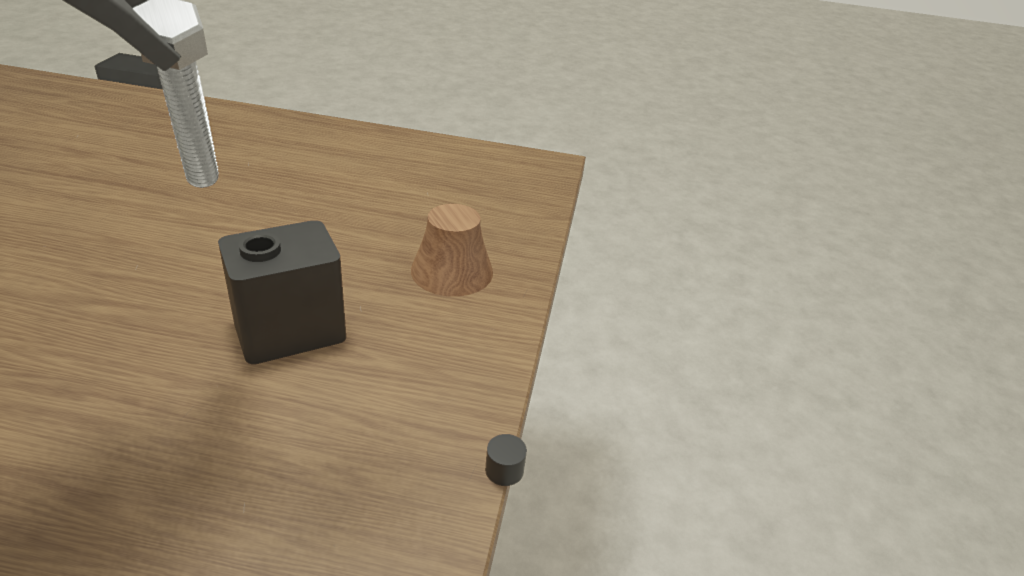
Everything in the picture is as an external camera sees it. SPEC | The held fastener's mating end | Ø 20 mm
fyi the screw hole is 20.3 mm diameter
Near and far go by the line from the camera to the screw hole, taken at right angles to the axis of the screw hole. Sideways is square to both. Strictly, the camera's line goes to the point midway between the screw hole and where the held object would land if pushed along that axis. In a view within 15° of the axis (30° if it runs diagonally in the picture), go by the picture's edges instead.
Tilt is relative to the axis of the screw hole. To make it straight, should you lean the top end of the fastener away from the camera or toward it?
away
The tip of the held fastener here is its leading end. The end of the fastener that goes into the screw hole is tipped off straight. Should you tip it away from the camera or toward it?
toward
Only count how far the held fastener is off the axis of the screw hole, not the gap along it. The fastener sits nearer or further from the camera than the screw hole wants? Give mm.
Nearer, 30 mm.
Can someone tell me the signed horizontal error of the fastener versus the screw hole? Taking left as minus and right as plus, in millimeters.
-29 mm
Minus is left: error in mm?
-29 mm
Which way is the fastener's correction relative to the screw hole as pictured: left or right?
Right
